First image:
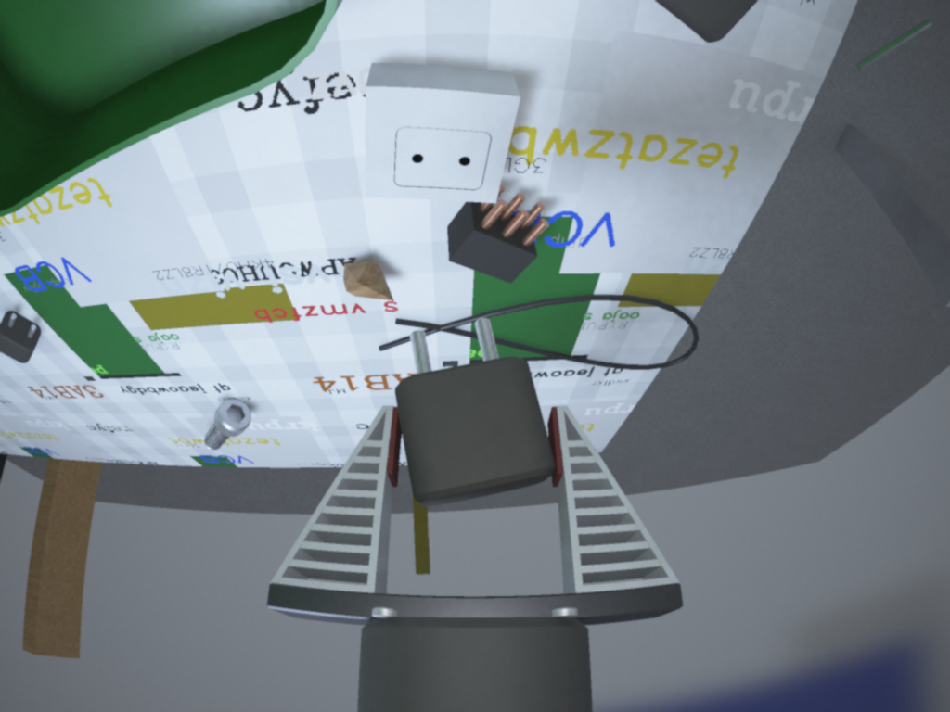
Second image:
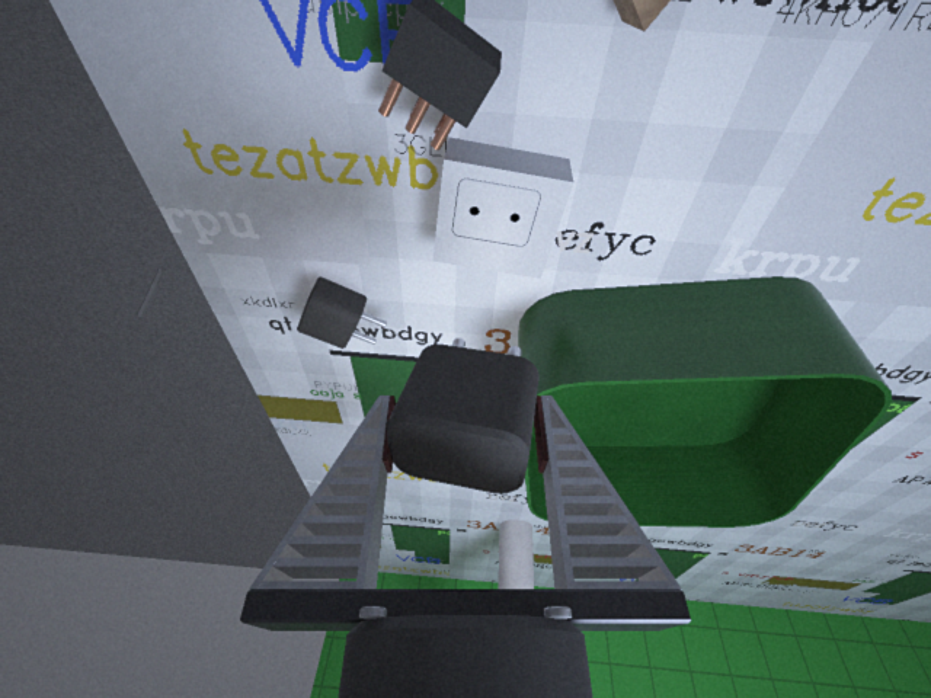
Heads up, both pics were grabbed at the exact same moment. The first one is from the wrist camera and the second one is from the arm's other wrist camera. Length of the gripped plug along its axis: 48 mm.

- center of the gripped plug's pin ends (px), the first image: (449, 326)
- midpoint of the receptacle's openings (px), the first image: (441, 159)
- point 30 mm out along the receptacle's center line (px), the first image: (443, 206)
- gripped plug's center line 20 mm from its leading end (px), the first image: (463, 391)
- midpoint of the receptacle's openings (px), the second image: (494, 214)
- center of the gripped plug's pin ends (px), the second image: (487, 346)
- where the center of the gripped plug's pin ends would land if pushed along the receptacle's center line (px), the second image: (494, 214)
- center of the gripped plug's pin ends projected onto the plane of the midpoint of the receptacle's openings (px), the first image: (441, 159)
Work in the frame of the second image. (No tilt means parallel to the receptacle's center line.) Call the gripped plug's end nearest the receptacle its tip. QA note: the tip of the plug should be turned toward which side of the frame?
Left
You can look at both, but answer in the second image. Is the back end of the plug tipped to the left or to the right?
left
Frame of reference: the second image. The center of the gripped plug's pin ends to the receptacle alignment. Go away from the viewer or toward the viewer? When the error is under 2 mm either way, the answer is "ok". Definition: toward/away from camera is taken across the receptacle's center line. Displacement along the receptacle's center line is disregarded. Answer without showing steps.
ok
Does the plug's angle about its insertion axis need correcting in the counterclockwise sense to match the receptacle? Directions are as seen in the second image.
No.
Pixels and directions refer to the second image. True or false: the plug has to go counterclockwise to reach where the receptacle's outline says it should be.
False.
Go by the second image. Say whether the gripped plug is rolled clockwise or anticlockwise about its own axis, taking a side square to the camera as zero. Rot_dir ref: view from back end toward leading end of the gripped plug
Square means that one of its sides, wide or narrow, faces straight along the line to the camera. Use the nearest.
anticlockwise
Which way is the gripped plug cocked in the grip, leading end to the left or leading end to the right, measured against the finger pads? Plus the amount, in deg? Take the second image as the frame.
12° right
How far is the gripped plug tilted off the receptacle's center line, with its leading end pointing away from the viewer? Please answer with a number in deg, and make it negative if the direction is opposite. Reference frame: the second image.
10
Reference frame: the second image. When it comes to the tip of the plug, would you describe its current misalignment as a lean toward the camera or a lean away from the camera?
Away
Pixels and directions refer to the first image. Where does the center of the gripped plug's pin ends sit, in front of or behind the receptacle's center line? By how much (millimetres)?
0.1 mm in front
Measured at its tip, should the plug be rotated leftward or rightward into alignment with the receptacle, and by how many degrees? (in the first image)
Rightward, 8°
